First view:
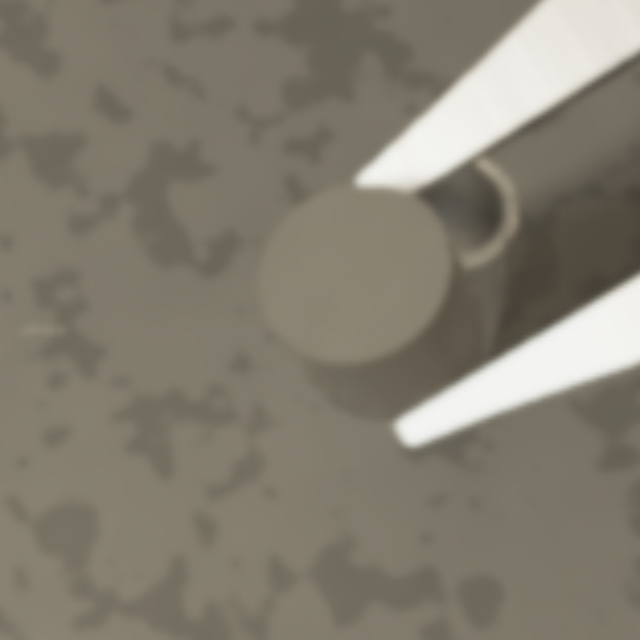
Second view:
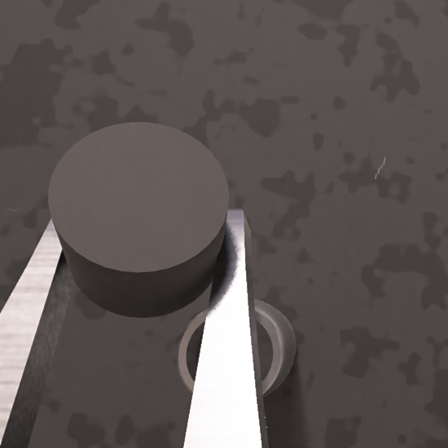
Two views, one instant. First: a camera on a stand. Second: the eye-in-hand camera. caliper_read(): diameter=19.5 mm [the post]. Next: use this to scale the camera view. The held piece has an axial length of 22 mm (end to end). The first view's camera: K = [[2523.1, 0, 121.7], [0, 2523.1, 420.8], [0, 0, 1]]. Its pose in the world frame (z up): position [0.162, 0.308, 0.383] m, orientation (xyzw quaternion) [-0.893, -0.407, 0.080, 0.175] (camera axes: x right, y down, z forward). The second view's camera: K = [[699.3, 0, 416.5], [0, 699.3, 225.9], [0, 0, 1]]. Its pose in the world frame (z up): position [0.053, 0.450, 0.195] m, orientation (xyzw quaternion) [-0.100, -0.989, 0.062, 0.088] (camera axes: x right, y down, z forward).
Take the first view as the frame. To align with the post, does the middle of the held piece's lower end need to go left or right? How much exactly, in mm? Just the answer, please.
right, 3.3 mm
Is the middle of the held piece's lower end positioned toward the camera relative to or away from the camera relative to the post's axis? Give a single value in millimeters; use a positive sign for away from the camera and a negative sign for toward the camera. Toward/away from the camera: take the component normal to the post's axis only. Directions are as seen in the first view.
-24.1
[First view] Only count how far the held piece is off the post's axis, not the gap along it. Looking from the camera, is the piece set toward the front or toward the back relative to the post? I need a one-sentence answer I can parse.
It is set toward the front.
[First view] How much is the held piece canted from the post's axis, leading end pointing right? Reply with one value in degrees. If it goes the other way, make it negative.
18
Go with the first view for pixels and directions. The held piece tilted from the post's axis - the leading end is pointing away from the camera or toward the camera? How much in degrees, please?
away, 6 degrees
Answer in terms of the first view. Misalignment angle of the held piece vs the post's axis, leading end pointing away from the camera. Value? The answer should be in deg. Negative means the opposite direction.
6
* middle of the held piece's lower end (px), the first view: (393, 335)
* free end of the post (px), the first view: (450, 206)
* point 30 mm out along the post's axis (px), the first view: (477, 103)
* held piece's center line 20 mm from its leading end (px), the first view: (358, 278)
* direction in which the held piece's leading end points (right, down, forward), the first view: [0.33, 0.35, 0.88]
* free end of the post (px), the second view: (230, 354)
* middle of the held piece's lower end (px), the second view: (146, 249)
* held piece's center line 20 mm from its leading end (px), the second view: (142, 200)
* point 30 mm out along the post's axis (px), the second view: (209, 362)
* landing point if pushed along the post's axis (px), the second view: (151, 252)
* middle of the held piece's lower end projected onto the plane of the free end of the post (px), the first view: (390, 347)
